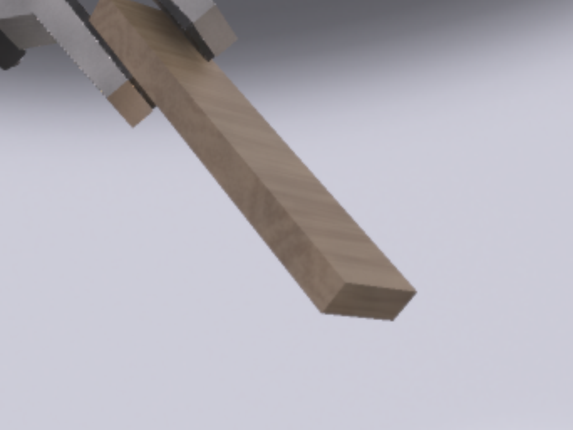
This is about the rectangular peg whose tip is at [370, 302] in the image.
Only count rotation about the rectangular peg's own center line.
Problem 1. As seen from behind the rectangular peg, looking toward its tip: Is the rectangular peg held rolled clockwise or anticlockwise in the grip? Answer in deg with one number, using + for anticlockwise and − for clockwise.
-27
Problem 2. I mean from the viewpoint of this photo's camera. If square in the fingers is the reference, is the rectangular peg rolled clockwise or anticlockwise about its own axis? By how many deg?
Anticlockwise, 27°
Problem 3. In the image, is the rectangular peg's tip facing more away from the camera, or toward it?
Toward
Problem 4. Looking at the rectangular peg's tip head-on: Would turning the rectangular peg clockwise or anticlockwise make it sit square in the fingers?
Clockwise
